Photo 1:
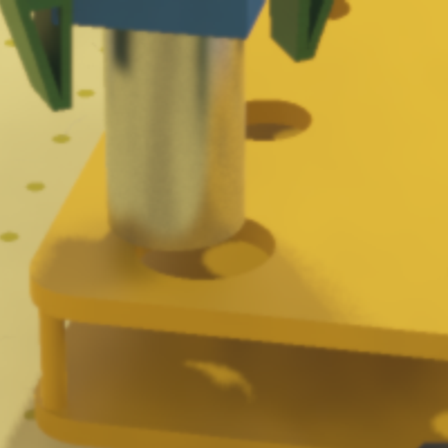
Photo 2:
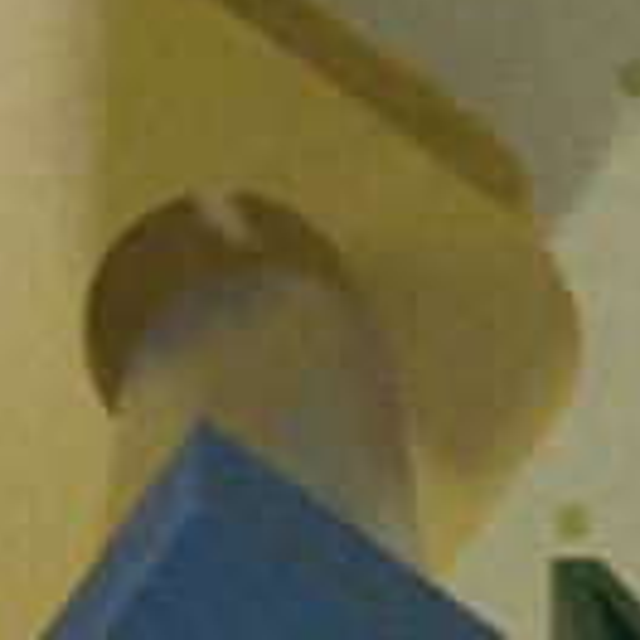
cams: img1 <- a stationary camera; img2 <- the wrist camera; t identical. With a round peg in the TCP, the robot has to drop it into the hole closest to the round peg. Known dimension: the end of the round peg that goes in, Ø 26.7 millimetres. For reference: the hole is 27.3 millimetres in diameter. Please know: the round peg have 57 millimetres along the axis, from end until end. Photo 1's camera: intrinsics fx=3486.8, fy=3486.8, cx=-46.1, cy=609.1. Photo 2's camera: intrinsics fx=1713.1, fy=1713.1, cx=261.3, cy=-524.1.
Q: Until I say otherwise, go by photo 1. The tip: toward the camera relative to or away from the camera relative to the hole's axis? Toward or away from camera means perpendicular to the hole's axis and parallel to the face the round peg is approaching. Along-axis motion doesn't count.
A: away

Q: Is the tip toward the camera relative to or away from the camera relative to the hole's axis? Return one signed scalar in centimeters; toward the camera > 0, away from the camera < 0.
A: -0.3

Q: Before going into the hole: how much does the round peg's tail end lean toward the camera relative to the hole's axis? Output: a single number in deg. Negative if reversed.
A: 0

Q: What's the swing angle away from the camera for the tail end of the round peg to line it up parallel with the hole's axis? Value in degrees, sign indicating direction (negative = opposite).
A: 0

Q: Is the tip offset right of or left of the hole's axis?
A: left
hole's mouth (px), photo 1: [204, 245]
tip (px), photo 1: [176, 217]
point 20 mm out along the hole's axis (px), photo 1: [203, 152]
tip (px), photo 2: [261, 408]
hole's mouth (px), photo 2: [222, 330]
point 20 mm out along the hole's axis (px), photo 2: [216, 447]
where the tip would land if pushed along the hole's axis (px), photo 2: [261, 383]
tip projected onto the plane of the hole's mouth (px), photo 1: [176, 237]

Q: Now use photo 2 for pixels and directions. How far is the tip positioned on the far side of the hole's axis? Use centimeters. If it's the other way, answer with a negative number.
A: +0.5
